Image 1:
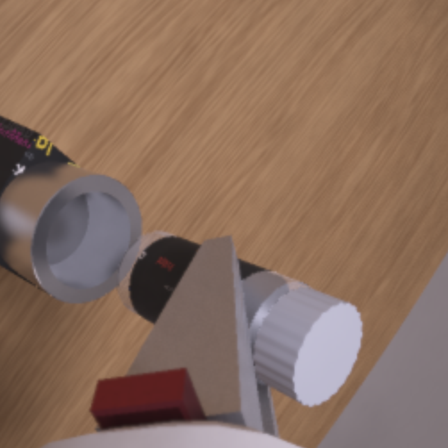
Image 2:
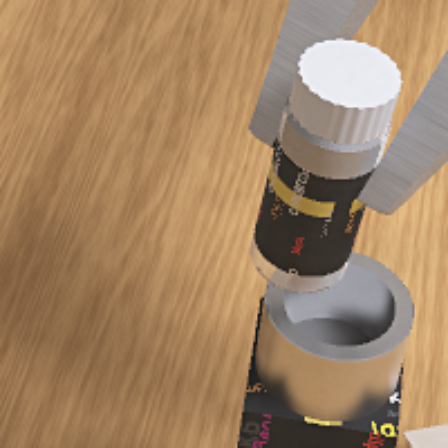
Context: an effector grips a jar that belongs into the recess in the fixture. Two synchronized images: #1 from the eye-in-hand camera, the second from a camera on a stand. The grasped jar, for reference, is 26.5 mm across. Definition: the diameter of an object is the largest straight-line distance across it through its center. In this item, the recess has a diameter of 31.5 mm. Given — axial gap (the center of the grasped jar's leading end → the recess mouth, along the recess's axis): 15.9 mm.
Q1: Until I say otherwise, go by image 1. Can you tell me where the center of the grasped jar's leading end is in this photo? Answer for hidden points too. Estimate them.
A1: [149, 271]
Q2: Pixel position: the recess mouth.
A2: [90, 241]
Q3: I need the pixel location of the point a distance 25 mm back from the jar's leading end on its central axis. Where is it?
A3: [201, 296]
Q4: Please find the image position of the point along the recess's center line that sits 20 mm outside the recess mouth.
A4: [128, 259]
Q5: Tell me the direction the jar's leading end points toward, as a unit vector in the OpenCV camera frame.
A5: [-0.68, -0.29, 0.68]
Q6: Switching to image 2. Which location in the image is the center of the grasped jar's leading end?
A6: [296, 260]
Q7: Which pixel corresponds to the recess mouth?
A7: [339, 302]
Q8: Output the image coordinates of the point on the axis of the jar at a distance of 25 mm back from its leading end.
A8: [314, 198]
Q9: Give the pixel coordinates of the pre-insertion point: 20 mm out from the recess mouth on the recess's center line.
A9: [349, 255]
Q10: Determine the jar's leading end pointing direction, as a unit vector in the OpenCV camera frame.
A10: [-0.06, 0.68, 0.73]
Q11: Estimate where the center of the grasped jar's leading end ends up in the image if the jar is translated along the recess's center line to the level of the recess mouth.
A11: [290, 298]
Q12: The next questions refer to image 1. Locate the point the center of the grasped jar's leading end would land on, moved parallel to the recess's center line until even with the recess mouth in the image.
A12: [119, 257]
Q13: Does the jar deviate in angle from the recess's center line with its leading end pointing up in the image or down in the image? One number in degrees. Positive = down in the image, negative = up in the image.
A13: 0
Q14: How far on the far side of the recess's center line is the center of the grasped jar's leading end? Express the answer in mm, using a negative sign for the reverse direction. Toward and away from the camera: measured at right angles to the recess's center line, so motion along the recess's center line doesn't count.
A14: +13.7
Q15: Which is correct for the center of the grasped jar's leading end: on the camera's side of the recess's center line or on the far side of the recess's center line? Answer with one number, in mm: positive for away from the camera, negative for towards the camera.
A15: +13.7
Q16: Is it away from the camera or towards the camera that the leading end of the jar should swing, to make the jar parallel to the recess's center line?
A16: towards
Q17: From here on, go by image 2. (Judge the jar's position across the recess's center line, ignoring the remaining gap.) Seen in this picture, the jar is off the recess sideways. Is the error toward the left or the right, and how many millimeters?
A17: Toward the left, 13.6 mm
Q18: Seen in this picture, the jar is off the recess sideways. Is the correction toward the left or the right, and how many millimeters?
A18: Toward the right, 13.6 mm
